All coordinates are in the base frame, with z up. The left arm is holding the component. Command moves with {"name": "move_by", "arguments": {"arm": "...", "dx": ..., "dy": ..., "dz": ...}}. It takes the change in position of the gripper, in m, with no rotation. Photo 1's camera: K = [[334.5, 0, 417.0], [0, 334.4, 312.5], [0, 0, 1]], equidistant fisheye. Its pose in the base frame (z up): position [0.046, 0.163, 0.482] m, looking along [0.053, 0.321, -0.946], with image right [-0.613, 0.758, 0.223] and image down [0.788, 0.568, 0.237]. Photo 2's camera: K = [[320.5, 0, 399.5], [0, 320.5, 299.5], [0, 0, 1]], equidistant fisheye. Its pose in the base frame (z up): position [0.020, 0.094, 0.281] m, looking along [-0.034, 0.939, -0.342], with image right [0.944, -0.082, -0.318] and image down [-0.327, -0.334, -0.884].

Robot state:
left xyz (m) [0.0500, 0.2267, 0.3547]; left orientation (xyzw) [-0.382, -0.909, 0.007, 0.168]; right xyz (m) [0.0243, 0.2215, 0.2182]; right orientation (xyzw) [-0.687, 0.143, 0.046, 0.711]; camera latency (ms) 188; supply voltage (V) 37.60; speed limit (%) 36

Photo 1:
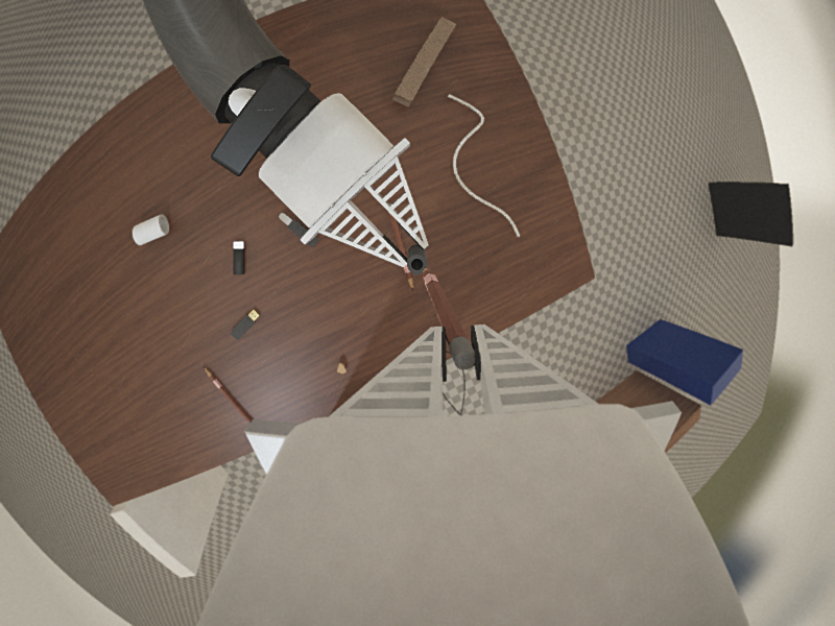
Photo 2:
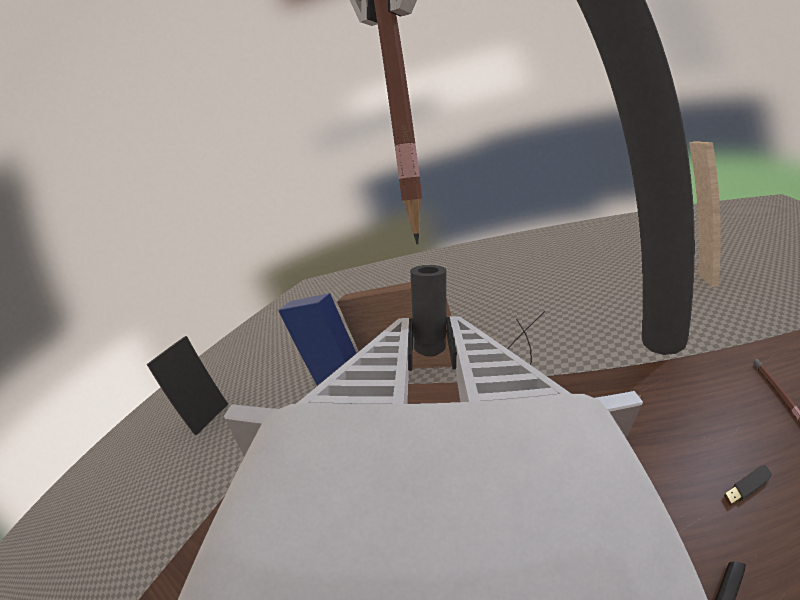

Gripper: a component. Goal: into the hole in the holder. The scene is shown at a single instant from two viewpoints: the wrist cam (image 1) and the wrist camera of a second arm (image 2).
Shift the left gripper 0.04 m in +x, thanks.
{"name": "move_by", "arguments": {"arm": "left", "dx": 0.0400, "dy": 0.0000, "dz": 0.0000}}
